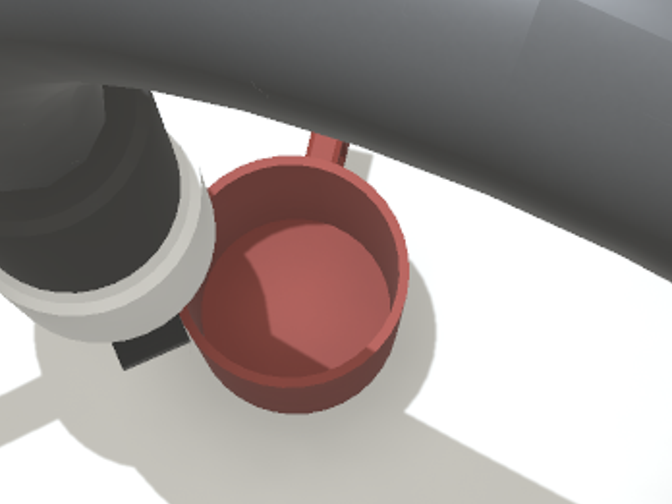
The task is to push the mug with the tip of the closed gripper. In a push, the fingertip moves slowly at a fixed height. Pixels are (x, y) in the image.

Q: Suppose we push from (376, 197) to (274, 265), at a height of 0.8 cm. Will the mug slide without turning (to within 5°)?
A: No.
